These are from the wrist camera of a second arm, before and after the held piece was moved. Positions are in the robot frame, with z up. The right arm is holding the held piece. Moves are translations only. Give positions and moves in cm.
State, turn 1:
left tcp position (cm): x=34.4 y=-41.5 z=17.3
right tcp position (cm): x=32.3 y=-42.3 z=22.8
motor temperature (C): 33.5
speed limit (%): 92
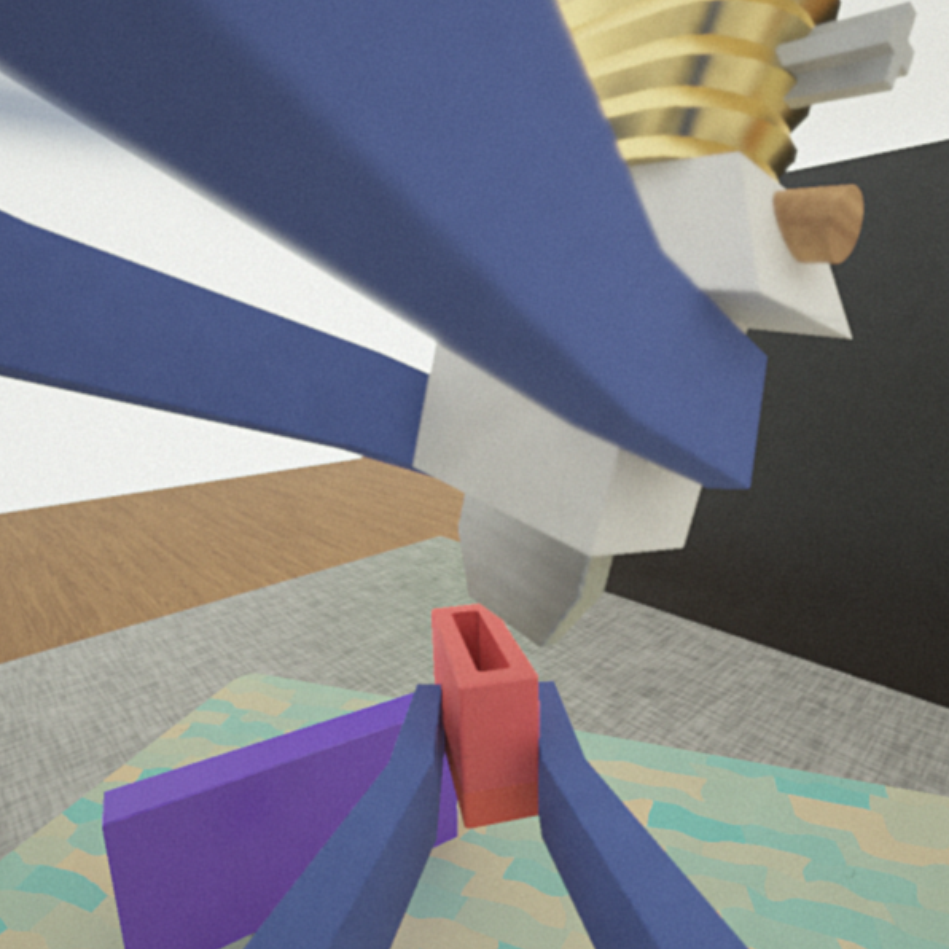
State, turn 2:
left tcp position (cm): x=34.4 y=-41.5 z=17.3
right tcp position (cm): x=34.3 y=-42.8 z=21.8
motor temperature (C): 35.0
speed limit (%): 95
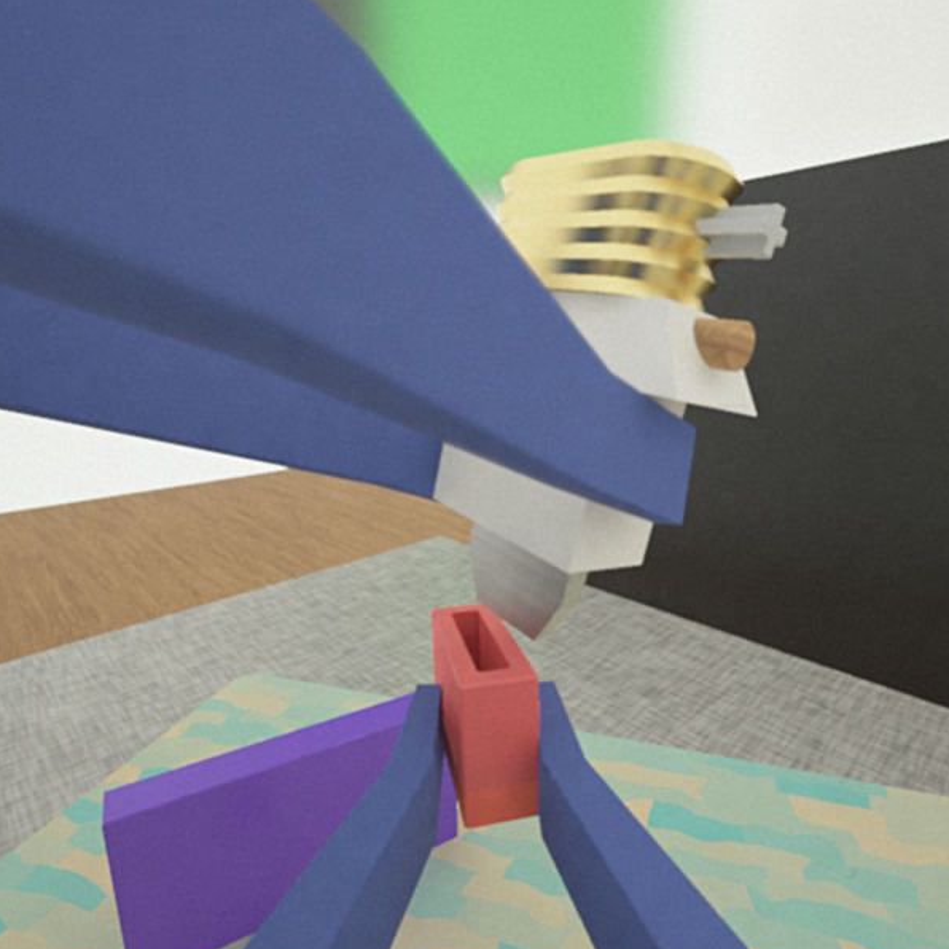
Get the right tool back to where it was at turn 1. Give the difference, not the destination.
x=-2.0 y=0.5 z=1.0
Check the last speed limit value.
95%
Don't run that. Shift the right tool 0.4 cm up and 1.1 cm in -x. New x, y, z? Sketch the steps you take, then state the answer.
Now at x=34.3 y=-42.8 z=21.8
Move by x=-1.1 y=0.0 z=0.4
x: 34.3 - 1.1 = 33.2
y: -42.8 + 0.0 = -42.8
z: 21.8 + 0.4 = 22.2
Answer: x=33.2 y=-42.8 z=22.2
